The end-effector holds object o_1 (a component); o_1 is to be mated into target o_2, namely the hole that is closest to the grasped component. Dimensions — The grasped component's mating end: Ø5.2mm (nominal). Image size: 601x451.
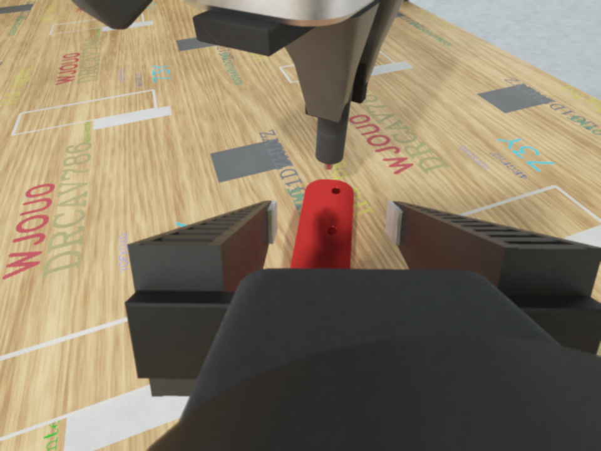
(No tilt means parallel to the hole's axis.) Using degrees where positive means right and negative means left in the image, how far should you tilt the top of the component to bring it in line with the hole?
-2°
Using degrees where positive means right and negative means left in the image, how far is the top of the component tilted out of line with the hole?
2°
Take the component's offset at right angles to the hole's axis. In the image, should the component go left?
No
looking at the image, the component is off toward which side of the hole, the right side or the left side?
the left side
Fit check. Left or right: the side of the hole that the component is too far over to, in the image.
Left
